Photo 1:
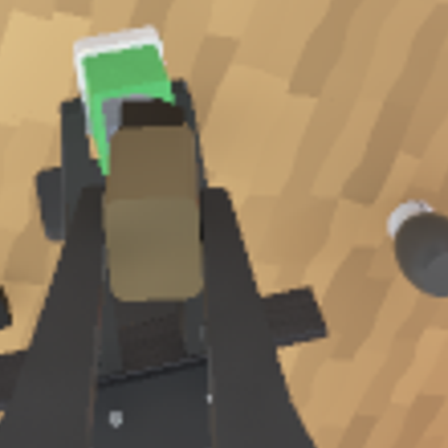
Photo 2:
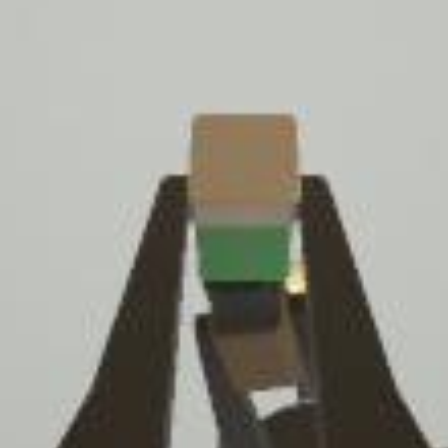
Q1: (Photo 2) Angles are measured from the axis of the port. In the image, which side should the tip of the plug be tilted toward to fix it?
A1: Right
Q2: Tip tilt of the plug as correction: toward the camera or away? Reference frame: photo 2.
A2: As correction, the tip should be tilted 9° away from the camera.
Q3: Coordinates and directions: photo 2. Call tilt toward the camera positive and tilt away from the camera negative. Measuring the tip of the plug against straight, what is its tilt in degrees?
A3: +9°
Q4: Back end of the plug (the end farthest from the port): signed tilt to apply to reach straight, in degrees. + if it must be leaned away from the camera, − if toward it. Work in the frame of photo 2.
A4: -9°
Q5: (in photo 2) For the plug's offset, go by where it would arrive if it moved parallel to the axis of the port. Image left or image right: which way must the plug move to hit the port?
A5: Image right
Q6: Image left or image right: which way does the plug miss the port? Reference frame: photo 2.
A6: Image left
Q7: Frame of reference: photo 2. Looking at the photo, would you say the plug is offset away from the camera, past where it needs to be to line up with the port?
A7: Yes
